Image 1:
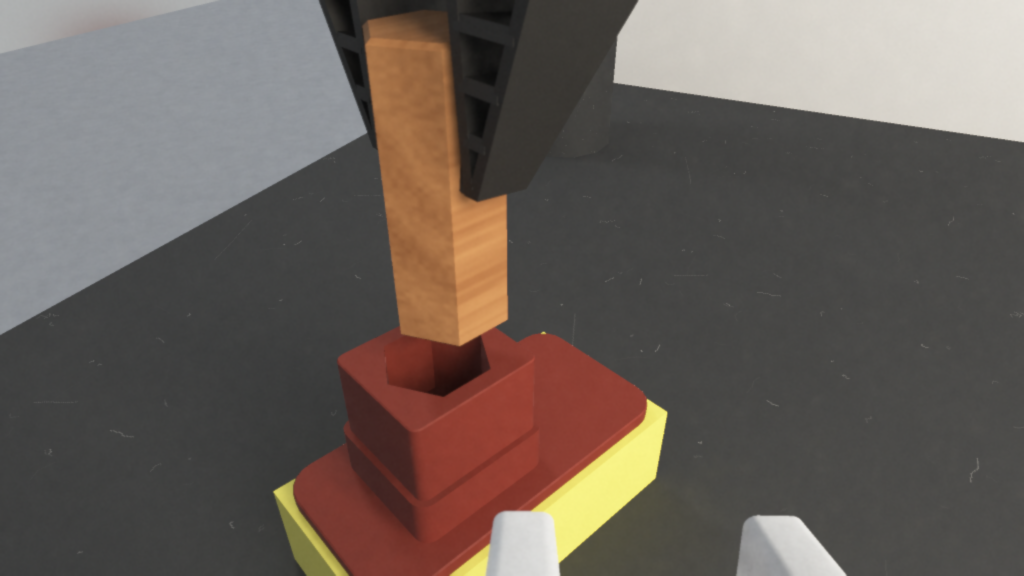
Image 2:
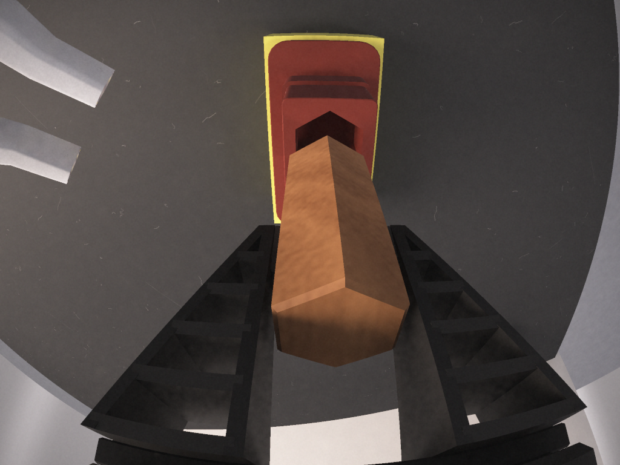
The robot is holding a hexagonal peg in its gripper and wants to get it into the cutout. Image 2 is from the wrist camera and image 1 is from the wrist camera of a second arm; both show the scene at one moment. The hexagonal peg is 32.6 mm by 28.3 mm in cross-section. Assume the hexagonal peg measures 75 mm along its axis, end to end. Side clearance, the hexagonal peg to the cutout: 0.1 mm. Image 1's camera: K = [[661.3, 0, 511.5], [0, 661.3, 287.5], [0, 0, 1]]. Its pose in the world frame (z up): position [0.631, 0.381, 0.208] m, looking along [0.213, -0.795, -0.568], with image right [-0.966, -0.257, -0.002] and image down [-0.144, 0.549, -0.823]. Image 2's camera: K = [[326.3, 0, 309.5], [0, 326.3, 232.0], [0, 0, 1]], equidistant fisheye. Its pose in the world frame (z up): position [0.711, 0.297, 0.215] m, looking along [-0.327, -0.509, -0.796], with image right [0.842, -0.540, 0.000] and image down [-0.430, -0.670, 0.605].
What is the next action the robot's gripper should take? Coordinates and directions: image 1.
Move the hexagonal peg 5 mm left and 1 mm towards the camera. Then push it straight in.
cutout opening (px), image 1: (436, 357)
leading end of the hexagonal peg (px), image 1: (450, 312)
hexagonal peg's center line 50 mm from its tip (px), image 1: (439, 139)
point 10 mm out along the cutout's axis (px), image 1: (433, 329)
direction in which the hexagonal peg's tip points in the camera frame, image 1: [0.00, 0.82, 0.57]
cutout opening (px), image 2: (329, 147)
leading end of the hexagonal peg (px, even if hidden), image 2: (326, 172)
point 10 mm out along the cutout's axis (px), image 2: (330, 156)
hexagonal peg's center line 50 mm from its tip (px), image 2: (333, 256)
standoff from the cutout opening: 15 mm
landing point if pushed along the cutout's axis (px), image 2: (324, 157)
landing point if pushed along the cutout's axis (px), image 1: (453, 352)
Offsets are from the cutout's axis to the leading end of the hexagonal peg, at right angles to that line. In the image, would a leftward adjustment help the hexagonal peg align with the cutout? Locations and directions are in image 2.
No
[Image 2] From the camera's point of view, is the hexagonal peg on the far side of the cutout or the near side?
The far side
